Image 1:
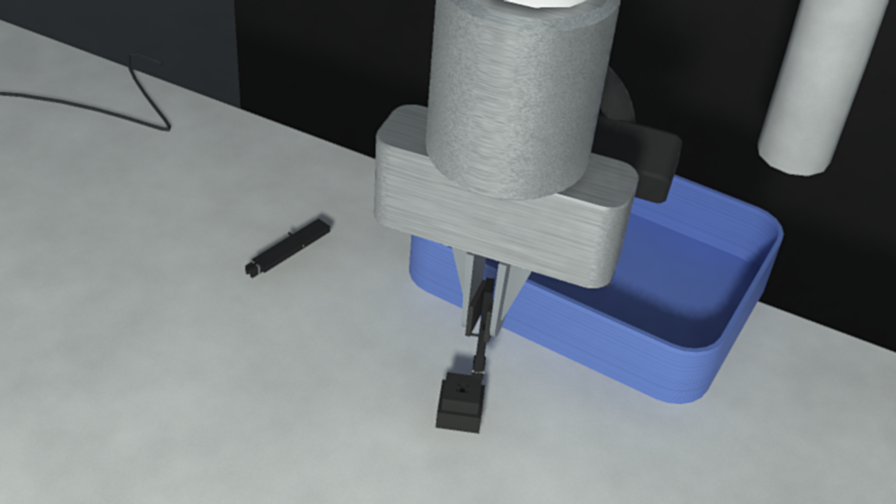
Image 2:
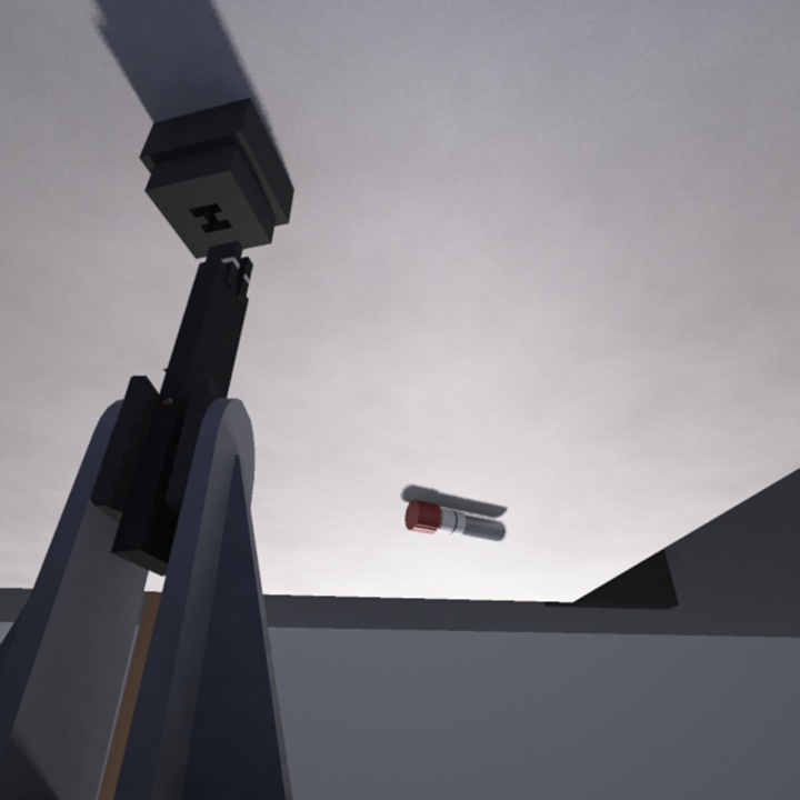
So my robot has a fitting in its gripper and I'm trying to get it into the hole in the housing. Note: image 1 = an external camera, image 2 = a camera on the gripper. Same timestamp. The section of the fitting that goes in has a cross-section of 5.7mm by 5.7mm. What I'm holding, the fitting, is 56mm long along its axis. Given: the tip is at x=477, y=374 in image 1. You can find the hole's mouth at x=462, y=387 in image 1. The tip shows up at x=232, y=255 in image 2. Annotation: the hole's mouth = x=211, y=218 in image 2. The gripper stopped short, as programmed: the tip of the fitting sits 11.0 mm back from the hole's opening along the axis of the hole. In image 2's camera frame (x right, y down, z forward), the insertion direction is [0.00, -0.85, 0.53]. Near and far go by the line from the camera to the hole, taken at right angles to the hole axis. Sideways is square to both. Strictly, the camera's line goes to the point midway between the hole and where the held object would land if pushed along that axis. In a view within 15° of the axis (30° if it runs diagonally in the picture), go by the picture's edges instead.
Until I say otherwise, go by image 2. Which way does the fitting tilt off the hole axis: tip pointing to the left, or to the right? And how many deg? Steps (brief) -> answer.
Tip at x=232, y=255
50 mm back along its center line: x=163, y=517
If it were straight, that would be at x=169, y=521
The difference has a component of 7.5 px to the left
At about 8.16 px/mm, that's 7.5 / 8.16 = 0.9 mm
Its tail end leans asin(0.9 / 50) = 1° that way, so its tip points to the right
Answer: 1 degree right

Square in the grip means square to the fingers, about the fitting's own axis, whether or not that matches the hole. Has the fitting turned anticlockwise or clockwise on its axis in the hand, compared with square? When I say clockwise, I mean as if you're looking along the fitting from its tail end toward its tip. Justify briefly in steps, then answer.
Across its tip, its midline runs from x=218, y=258 to x=246, y=252
Square in the fingers, that would run from x=216, y=255 to x=247, y=255
So it's rolled about 15° anticlockwise
Answer: anticlockwise

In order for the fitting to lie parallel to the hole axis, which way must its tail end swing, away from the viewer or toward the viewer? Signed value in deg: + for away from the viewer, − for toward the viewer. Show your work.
If it were straight, the fitting would be seen about 45° from end-on
It's seen about 44° from end-on
Its tail end leans 45 - 44 = 1° toward the viewer, so its tip points away from the viewer
Answer: +1

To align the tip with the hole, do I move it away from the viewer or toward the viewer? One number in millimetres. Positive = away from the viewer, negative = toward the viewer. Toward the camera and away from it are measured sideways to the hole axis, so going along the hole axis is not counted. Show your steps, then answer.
Image 2: tip at x=232, y=255, hole at x=211, y=218
Image 1: tip at x=477, y=374, hole at x=462, y=387
Let g be the gap along the axis, d the offset away from image 2's camera, and s the offset to the right in image 2
s ≈ 5.1 mm
In image 2 it looks 4.8 mm out along the axis: 0.68 g + 0.73 d - 0.02 s = 4.8
In image 1 it looks 6.8 mm out along the axis: 0.66 g - 0.57 d - 0.48 s = 6.8
Solving: g = 11.0 mm, d = -3.5 mm
Answer: +3.5
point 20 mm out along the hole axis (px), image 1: x=466, y=359
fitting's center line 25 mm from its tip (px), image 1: x=482, y=336
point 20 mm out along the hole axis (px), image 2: x=189, y=295
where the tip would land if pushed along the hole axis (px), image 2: x=241, y=214
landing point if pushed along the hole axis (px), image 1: x=475, y=390
